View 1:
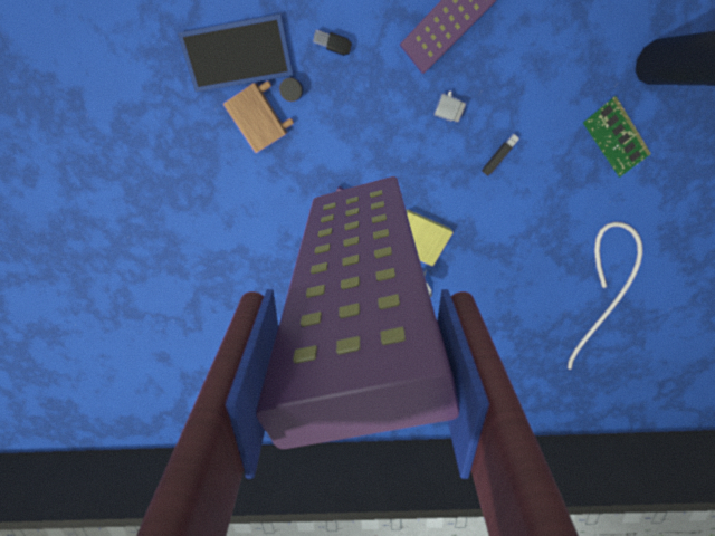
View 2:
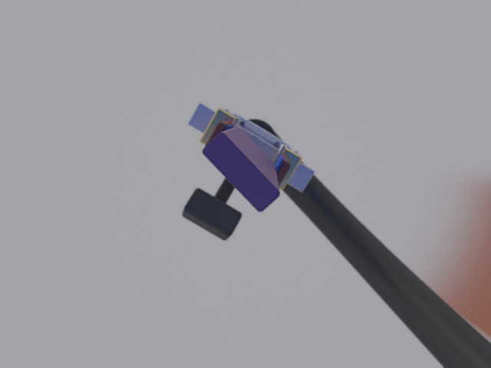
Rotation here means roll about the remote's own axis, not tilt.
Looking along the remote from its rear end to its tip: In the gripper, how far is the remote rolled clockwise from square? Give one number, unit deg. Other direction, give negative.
-16

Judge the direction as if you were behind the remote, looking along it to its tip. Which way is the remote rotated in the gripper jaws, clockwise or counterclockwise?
Counterclockwise

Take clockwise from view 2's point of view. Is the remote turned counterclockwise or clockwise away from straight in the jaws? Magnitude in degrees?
Clockwise, 16°
